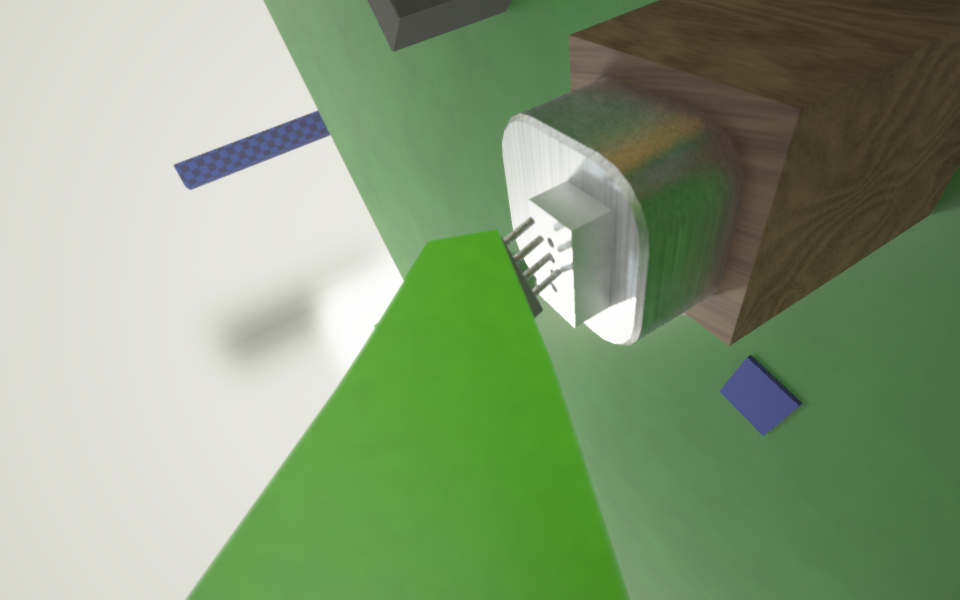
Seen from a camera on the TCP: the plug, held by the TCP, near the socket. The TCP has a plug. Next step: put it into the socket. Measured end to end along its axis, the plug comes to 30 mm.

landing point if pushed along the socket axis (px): (552, 243)
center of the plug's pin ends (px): (546, 246)
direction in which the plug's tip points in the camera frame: [0.73, -0.63, 0.27]
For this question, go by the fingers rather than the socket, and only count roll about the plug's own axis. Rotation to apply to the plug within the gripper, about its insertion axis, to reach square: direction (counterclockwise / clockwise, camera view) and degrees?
clockwise, 22°
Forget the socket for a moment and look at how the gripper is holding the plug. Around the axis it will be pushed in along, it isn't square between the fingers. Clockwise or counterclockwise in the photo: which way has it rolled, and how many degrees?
counterclockwise, 22 degrees
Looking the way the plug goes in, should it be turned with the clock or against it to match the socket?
With it
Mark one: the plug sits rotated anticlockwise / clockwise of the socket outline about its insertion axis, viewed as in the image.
anticlockwise
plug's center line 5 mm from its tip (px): (524, 264)
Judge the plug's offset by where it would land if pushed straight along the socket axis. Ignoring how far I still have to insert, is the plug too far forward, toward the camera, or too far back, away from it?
It's too far forward.
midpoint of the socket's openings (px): (552, 266)
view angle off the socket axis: 66°
